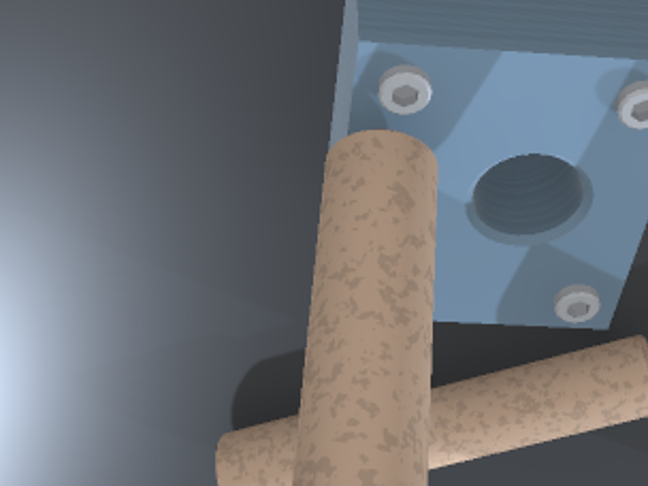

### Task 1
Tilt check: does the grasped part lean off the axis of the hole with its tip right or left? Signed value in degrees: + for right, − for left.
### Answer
6

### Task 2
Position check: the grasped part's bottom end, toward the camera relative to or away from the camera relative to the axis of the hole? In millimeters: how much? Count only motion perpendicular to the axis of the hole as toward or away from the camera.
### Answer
11 mm toward

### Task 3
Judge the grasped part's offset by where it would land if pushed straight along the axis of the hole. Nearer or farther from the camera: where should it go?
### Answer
farther

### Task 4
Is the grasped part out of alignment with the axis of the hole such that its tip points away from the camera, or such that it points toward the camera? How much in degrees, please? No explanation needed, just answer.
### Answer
8 degrees toward

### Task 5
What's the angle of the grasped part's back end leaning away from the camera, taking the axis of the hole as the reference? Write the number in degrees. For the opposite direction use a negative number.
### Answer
8
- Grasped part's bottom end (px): (382, 161)
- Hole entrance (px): (529, 201)
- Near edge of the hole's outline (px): (526, 159)
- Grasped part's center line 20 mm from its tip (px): (371, 312)
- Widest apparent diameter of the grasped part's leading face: 98 px
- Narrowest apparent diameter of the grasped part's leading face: 62 px
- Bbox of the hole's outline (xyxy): [473, 159, 584, 240]
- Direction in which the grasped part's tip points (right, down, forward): [0.07, -0.80, 0.60]
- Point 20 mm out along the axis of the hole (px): (552, 329)
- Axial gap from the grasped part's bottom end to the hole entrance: 2 mm
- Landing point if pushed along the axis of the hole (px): (381, 147)
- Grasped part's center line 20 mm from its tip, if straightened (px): (389, 293)
